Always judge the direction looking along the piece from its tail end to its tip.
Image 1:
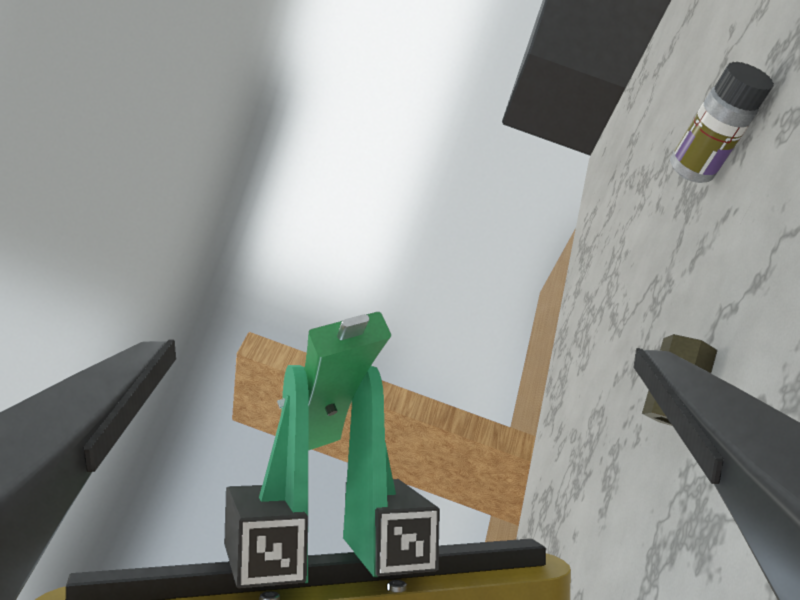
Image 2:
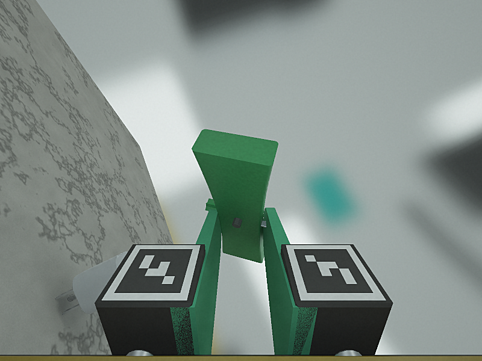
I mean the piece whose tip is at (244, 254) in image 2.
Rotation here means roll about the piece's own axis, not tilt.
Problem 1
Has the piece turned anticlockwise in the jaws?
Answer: No
